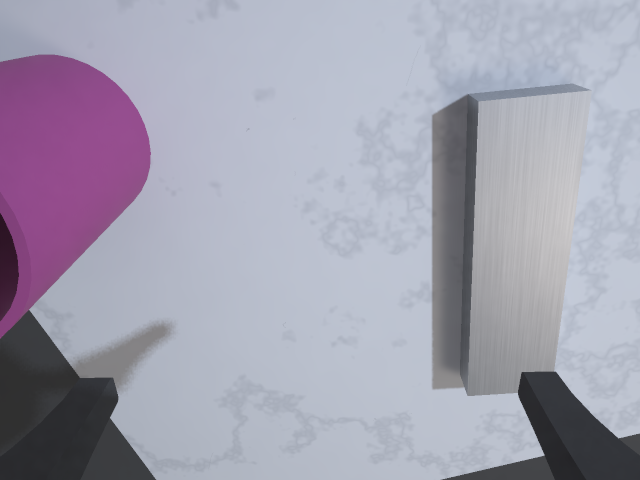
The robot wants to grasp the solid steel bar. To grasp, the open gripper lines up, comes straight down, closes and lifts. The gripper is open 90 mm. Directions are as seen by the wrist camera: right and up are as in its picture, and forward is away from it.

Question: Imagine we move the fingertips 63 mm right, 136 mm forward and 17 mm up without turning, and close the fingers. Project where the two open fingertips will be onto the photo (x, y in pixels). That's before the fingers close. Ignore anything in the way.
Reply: (354, 271) and (537, 268)

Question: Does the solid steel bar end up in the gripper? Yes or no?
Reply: No

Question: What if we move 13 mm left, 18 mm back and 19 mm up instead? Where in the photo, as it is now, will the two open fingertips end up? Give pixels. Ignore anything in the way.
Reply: (9, 313) and (488, 305)

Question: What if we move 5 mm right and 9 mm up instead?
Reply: (138, 347) and (542, 341)

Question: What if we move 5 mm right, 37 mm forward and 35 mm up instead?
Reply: (181, 233) and (484, 226)
